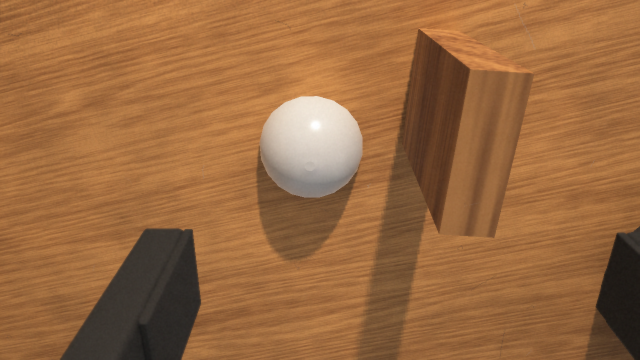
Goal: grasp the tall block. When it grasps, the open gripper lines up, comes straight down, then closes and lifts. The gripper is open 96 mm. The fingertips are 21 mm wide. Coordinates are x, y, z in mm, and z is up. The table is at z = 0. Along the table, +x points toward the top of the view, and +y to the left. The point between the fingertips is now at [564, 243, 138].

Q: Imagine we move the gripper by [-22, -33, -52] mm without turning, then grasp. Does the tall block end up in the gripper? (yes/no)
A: yes
